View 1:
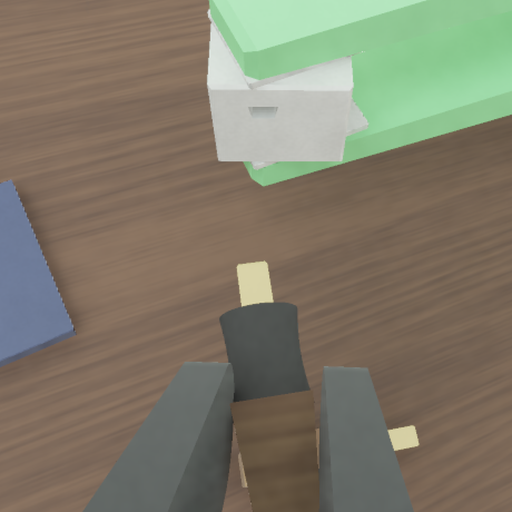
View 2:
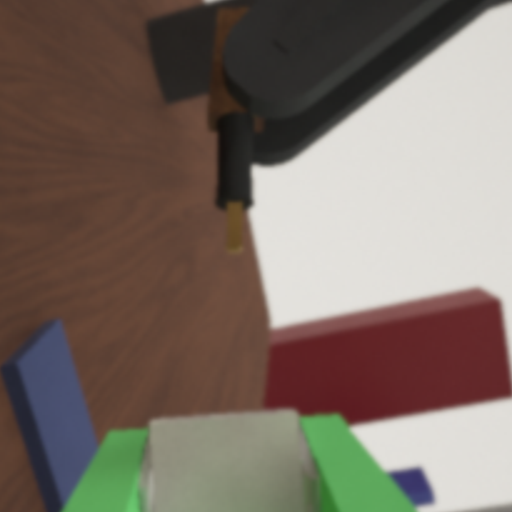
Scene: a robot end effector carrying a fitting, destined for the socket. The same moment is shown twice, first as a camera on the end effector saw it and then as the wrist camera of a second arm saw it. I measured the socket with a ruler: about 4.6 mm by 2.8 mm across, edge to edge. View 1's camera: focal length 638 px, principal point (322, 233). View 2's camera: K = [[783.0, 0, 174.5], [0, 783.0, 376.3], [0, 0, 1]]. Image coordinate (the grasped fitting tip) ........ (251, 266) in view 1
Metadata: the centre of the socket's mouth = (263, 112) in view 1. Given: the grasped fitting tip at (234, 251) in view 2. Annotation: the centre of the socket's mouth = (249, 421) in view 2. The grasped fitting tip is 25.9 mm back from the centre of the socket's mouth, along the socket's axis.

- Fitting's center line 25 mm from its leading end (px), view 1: (279, 457)
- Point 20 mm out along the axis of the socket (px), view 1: (262, 227)
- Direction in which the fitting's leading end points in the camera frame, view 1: [-0.18, -0.82, 0.54]
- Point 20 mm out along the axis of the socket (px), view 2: (238, 286)
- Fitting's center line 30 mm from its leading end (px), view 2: (236, 53)
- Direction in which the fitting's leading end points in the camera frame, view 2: [-0.01, 1.00, -0.01]
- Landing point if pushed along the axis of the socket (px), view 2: (248, 422)
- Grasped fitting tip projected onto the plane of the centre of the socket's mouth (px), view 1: (254, 113)

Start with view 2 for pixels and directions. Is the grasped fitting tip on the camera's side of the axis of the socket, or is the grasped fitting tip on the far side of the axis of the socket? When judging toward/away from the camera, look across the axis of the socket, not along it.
Far side

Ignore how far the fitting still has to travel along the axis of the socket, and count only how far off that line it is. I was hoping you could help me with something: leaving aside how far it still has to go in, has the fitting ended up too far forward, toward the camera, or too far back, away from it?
back

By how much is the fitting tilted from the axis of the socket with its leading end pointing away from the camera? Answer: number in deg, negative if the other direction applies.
8

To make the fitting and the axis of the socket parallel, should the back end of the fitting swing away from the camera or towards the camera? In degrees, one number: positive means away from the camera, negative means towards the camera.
8

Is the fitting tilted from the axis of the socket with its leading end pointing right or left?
Left

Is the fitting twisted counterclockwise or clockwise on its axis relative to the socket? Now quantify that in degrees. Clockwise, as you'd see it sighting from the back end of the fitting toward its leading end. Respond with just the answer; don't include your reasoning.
0°

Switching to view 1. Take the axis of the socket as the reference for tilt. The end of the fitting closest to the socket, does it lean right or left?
It leans left.
